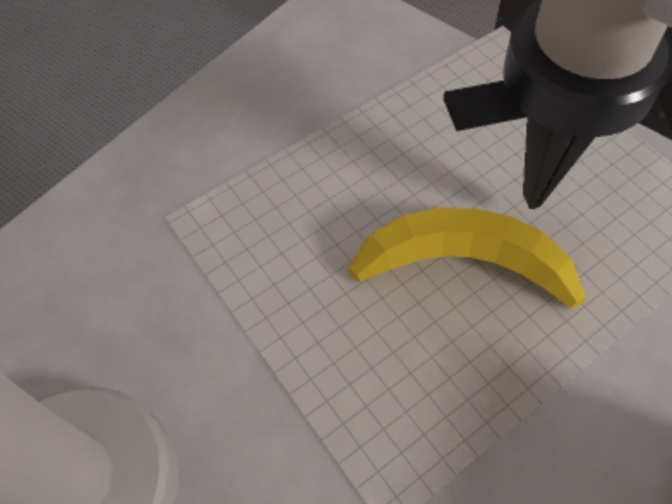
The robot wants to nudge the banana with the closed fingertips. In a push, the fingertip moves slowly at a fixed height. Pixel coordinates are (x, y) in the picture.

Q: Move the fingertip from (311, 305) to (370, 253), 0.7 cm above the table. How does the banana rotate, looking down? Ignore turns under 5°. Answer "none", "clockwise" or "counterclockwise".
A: clockwise
